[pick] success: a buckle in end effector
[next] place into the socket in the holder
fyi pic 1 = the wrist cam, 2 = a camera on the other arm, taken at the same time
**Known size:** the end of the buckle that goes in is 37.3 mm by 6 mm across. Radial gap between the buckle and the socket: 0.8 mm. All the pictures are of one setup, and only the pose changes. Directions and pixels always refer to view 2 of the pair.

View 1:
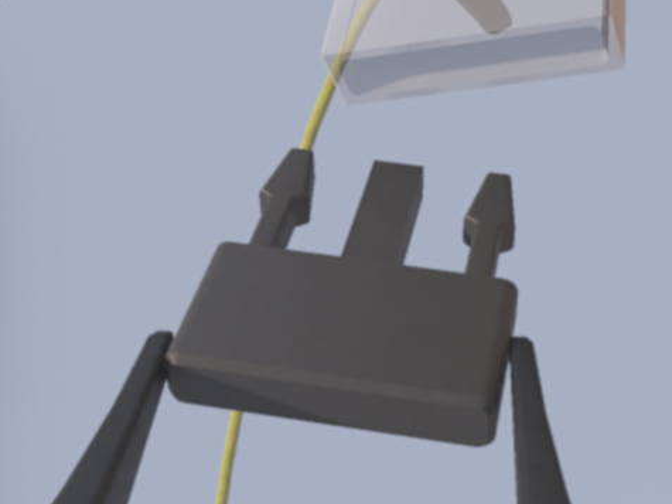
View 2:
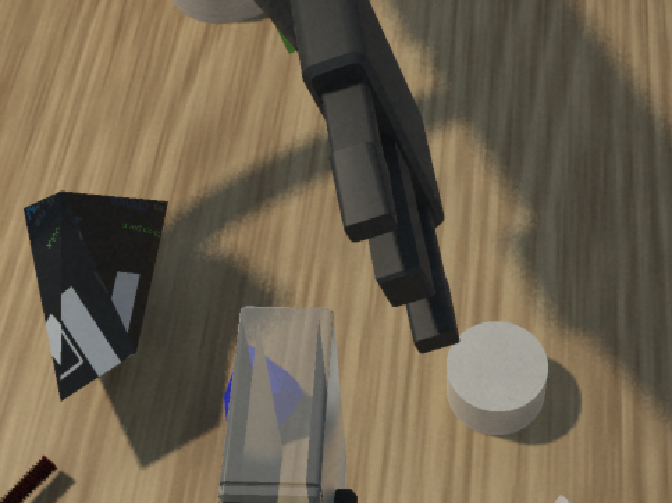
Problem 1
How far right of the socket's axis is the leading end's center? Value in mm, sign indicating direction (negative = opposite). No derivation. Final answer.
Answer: 13.3
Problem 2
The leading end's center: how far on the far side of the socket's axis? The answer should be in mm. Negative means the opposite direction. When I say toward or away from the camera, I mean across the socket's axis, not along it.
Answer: -15.4
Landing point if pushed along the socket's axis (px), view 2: (405, 337)

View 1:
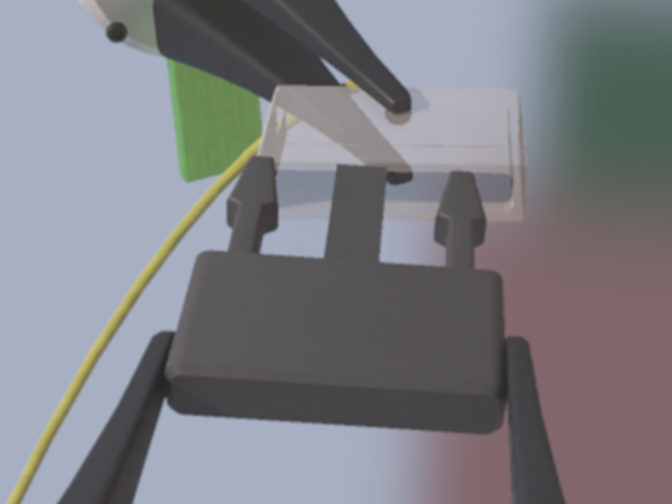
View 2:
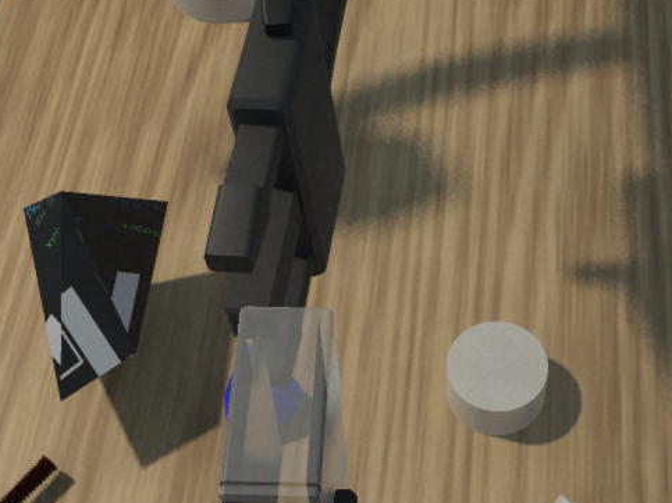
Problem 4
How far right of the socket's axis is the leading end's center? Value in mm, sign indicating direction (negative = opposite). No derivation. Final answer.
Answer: -7.5
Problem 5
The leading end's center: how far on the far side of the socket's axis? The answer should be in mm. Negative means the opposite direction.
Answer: -2.9
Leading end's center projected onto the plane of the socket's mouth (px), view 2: (244, 375)

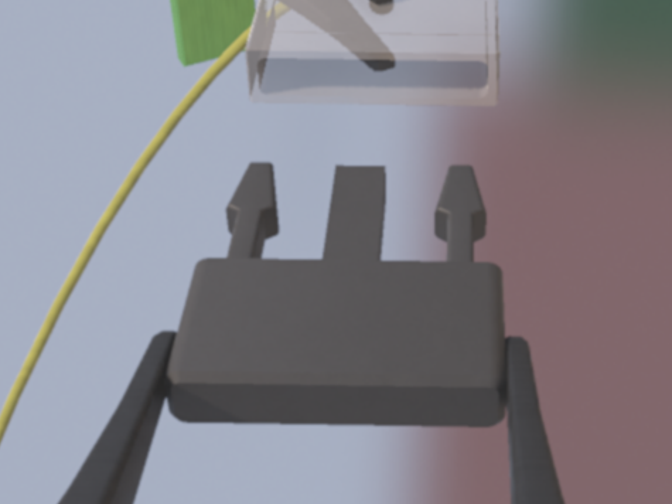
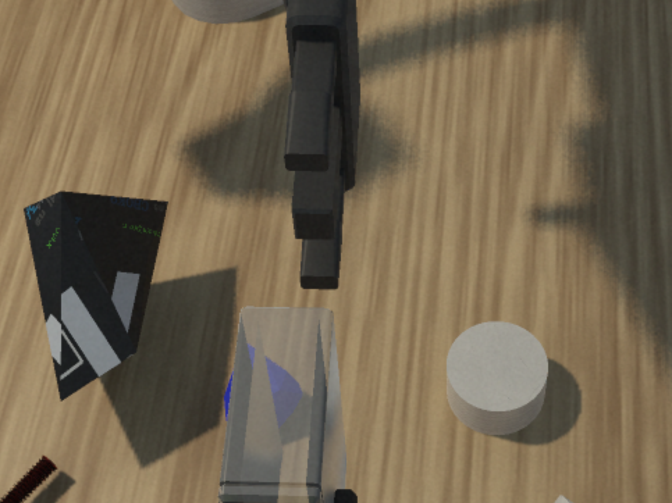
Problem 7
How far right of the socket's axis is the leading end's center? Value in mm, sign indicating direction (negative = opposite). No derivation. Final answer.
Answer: 0.0
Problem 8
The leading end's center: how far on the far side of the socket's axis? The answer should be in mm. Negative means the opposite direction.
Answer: 0.0
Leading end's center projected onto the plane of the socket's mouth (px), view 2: (299, 390)

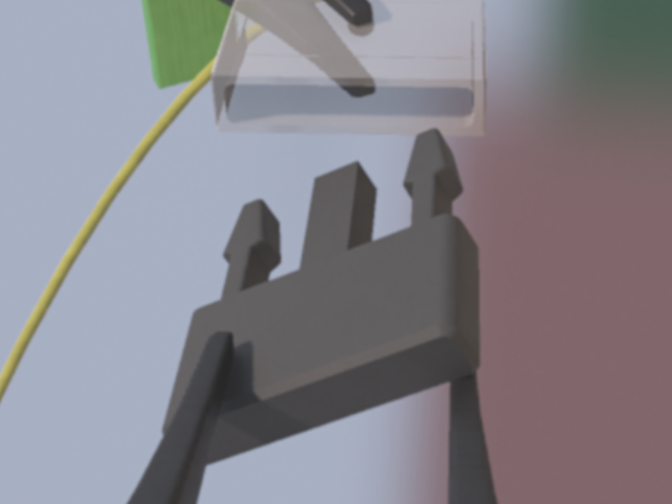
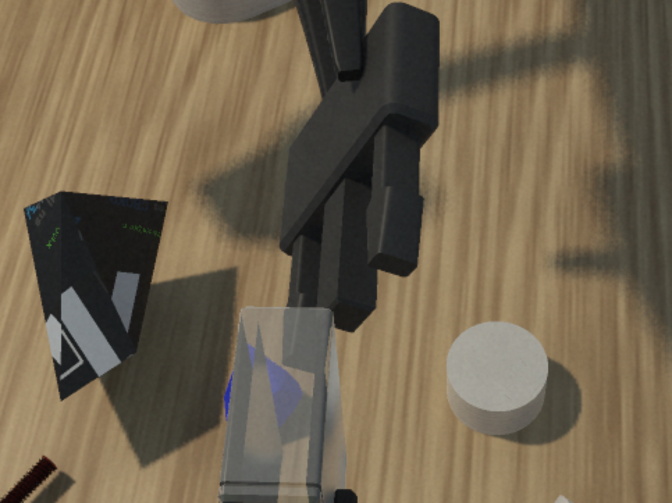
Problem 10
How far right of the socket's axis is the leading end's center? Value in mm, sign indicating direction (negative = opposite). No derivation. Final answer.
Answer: 5.6
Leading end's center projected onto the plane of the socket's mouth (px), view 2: (340, 392)

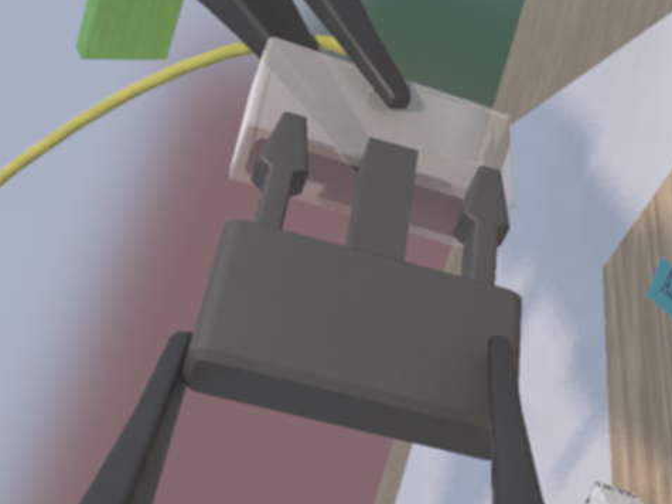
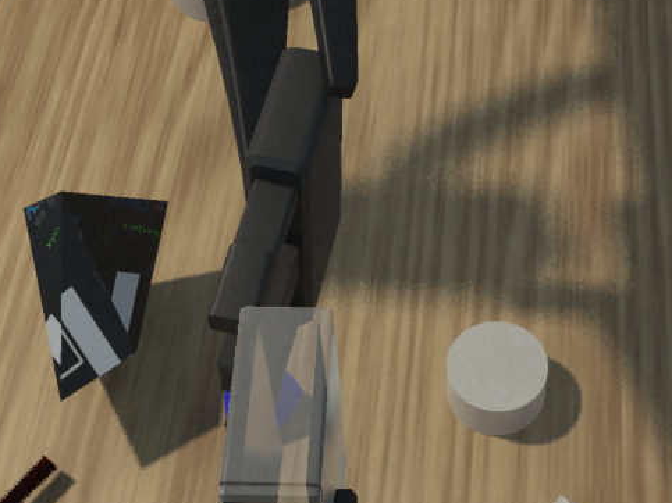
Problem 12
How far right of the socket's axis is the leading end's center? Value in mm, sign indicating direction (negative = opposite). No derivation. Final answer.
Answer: -8.2
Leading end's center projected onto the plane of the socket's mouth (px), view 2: (238, 388)

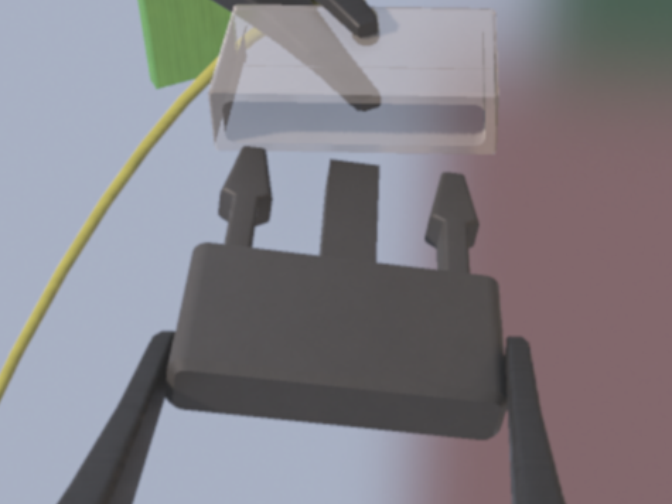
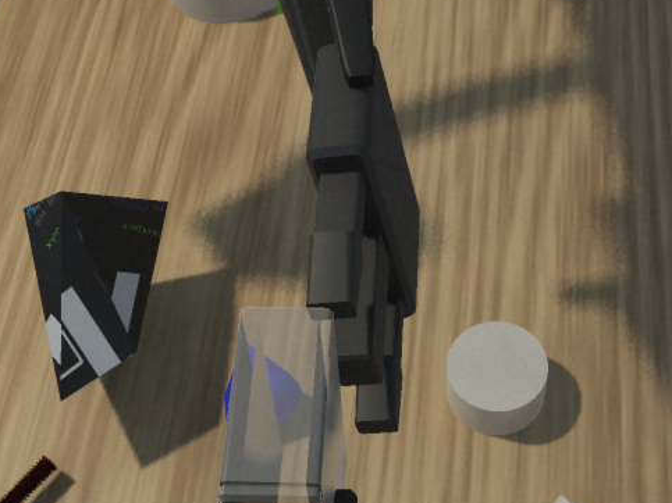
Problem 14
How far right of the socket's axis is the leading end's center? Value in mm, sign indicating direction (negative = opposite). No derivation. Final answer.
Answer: 7.4
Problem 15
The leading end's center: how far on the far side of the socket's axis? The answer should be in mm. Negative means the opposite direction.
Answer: -1.0
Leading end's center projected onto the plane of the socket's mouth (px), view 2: (354, 390)
